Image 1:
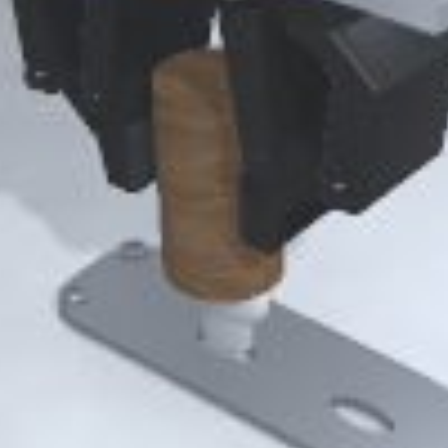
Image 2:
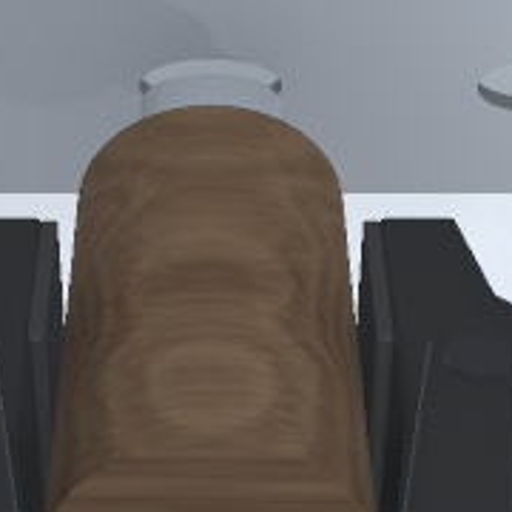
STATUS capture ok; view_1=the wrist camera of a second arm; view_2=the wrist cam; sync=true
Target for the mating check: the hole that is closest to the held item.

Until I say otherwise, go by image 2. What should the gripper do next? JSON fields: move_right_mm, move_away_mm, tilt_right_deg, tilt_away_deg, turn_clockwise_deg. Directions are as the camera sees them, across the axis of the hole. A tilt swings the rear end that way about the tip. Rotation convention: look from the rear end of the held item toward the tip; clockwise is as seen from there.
{"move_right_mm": 0.0, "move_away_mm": 0.0, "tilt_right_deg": 0, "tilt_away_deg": 0, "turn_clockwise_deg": 0}
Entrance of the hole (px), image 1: (225, 343)
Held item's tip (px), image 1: (225, 336)
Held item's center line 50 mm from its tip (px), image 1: (220, 128)
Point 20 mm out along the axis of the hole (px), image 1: (223, 267)
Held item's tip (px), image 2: (210, 97)
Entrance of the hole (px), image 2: (210, 86)
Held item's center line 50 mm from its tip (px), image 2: (210, 453)
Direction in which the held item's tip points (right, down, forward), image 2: [0.00, -0.61, 0.79]
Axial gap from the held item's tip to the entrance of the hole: 0.2 cm
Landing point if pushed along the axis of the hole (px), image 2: (210, 86)
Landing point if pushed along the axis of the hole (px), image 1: (225, 343)
